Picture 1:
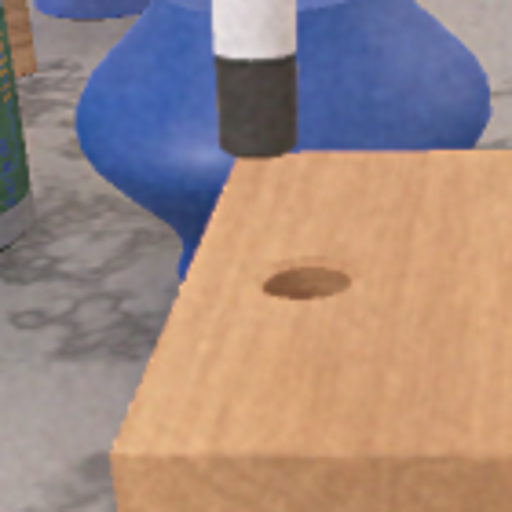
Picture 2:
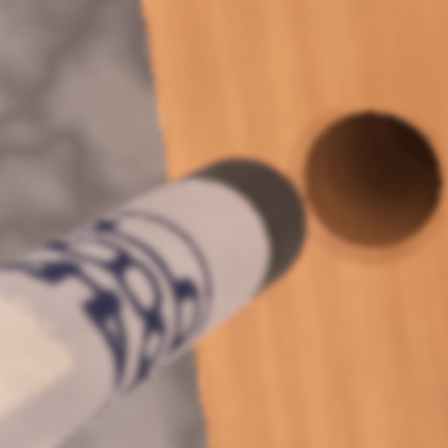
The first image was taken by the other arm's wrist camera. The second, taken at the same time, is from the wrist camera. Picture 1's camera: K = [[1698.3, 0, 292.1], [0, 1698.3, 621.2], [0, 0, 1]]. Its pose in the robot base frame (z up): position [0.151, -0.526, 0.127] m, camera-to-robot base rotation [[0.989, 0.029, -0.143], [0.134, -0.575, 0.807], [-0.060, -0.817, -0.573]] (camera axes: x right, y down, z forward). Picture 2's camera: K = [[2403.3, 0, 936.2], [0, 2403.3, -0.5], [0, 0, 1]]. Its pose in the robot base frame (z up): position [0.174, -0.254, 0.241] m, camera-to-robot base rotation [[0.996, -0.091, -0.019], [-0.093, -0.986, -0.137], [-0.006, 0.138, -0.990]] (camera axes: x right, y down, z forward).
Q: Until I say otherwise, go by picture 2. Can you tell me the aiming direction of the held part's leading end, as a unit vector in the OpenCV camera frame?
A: [-0.02, -0.07, 1.00]
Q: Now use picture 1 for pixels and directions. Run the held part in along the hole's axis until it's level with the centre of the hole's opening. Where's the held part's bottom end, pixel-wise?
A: [267, 273]
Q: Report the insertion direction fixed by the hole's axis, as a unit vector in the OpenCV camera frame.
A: [0.06, 0.82, 0.57]
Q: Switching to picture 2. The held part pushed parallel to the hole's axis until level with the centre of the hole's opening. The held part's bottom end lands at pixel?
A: [302, 175]
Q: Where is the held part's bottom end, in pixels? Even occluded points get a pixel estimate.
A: [243, 222]
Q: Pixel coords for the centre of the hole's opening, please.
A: [369, 182]
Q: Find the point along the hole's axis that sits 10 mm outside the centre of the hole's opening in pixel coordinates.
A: [342, 207]
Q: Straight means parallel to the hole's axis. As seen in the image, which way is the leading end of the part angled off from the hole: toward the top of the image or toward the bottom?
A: bottom
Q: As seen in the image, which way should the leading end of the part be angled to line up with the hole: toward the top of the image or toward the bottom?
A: top
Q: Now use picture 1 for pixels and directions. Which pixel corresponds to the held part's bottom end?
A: [258, 149]
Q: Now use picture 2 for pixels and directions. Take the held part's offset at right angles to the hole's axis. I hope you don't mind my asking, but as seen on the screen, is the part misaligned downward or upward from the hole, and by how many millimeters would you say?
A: Upward, 0.7 mm
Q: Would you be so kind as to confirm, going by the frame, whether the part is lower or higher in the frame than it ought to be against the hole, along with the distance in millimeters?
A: Higher, 0.7 mm
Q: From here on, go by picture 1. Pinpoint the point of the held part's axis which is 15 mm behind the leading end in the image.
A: [255, 40]
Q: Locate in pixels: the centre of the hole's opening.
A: [306, 277]
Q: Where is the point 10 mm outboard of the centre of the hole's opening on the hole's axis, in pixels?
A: [303, 212]
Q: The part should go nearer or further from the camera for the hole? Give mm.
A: Nearer, 2.2 mm.
